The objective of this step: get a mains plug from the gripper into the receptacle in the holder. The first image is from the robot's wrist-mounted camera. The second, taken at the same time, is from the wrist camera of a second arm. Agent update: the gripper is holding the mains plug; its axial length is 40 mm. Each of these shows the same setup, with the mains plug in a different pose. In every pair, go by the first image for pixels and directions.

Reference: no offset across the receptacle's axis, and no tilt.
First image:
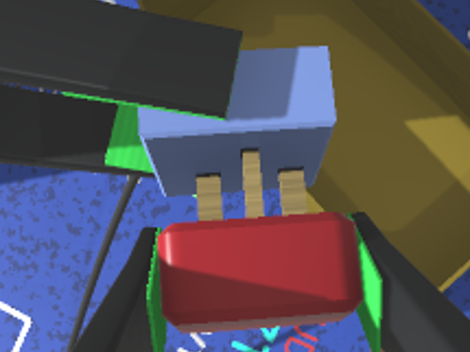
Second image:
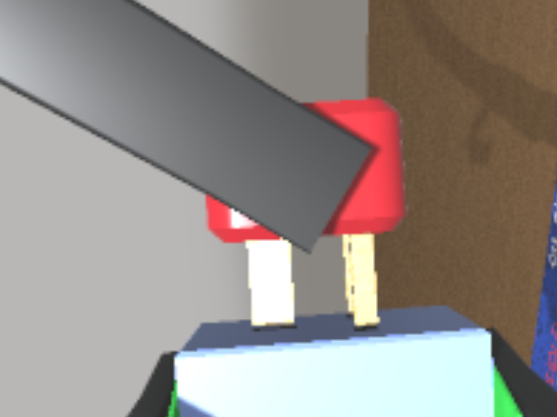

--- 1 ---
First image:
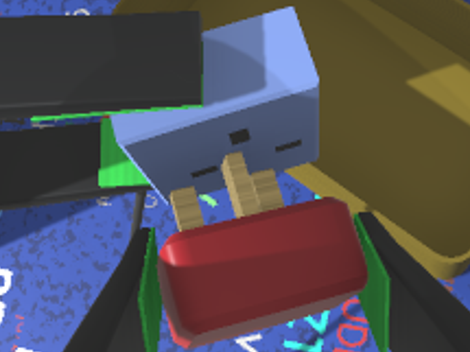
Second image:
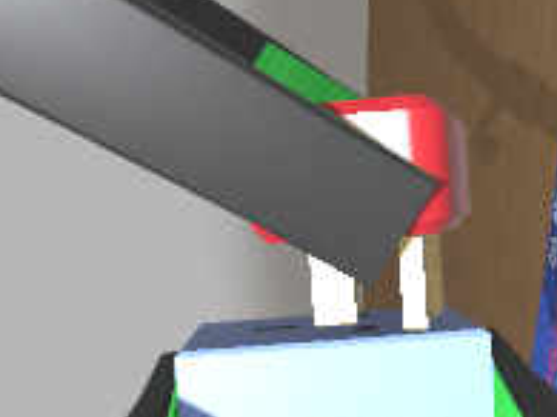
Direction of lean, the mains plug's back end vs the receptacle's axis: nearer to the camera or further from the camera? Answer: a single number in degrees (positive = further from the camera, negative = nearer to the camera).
0
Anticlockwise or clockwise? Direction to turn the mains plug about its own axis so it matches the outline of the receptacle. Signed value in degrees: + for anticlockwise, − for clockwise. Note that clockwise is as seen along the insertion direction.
+15
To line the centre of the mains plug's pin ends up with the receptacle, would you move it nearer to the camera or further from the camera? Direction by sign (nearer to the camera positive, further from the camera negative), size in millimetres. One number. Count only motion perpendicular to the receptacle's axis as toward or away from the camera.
+12.0
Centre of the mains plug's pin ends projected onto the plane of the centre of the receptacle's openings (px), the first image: [226, 168]

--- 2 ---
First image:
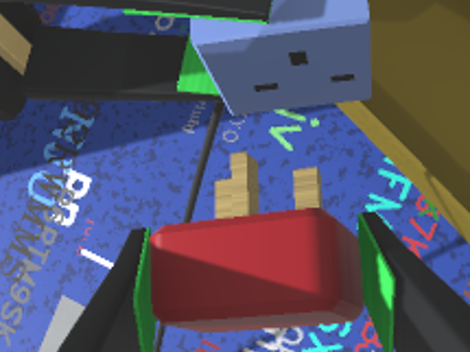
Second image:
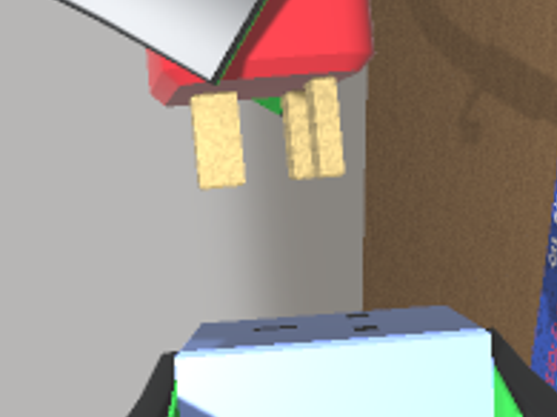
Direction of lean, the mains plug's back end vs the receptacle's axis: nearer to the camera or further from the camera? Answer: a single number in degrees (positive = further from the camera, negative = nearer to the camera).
-2
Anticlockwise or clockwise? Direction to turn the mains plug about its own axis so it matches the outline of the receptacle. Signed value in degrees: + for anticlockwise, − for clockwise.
-11
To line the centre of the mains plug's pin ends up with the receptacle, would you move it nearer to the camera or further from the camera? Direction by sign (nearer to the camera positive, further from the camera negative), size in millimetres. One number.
-6.1
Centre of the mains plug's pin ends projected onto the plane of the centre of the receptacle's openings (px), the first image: [247, 65]

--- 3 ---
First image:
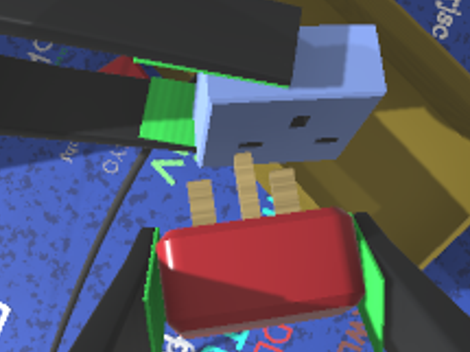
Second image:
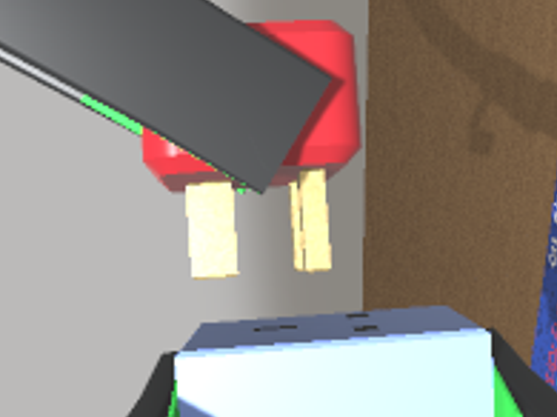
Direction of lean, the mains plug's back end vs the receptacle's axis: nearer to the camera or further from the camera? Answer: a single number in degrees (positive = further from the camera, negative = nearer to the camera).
0
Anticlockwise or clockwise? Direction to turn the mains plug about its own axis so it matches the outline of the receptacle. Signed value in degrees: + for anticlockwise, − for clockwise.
-4
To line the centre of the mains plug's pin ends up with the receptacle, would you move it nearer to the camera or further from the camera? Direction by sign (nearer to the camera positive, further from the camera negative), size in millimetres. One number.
-12.2
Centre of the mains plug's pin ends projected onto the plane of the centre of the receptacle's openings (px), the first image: [236, 122]
